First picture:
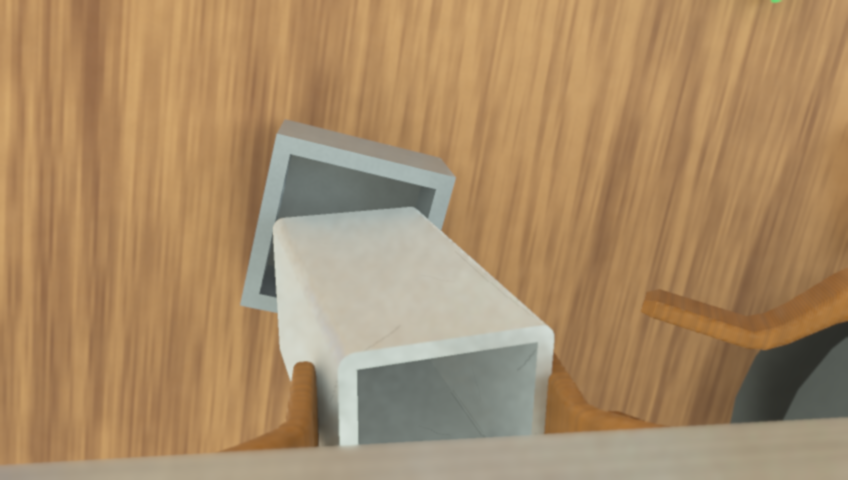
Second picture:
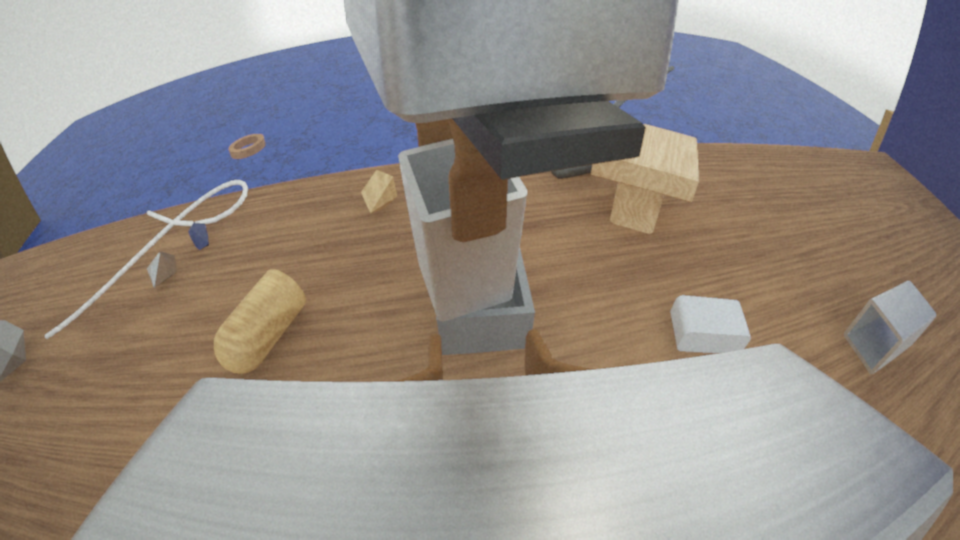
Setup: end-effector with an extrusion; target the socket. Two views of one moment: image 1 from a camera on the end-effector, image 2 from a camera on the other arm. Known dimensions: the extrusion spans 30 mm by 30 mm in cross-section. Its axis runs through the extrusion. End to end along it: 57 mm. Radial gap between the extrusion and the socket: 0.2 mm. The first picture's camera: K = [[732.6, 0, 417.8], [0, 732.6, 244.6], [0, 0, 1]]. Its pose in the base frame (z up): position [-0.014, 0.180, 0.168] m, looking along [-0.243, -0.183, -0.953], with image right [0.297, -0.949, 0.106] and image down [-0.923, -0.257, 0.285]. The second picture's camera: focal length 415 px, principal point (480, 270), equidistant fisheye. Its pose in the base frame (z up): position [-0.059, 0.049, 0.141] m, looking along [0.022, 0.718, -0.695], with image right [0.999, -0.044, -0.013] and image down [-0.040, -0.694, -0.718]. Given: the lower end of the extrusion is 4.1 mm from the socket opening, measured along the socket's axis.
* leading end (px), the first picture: (350, 282)
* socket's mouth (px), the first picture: (346, 242)
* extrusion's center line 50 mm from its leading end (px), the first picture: (431, 409)
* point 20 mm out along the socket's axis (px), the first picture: (348, 272)
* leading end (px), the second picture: (464, 279)
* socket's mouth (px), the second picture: (481, 280)
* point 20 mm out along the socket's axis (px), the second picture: (481, 243)
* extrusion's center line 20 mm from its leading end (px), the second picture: (462, 249)
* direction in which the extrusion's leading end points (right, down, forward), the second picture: [-0.01, 0.55, 0.84]
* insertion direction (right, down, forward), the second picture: [0.01, 0.72, 0.70]
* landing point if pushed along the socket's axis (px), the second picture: (464, 286)
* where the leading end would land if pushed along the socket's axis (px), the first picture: (349, 275)
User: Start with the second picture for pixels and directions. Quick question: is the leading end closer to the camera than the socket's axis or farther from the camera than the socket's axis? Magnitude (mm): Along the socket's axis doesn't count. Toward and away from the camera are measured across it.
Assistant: closer, 3 mm
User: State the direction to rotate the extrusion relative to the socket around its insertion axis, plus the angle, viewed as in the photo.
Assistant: clockwise, 15°
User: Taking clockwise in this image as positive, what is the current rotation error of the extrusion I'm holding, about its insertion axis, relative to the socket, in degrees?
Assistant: -15°
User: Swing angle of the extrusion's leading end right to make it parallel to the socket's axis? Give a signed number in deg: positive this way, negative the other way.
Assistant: +1
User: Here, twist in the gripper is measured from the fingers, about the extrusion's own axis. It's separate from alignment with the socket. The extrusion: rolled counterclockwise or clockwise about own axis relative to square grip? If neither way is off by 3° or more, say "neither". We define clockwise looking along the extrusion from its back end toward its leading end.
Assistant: neither
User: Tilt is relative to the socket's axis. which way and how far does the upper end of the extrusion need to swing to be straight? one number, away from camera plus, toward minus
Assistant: +13°
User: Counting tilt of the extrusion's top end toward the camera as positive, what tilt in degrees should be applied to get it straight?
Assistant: -13°
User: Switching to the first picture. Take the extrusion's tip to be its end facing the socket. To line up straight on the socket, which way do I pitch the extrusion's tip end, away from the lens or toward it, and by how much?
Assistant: Away from the lens, 4°
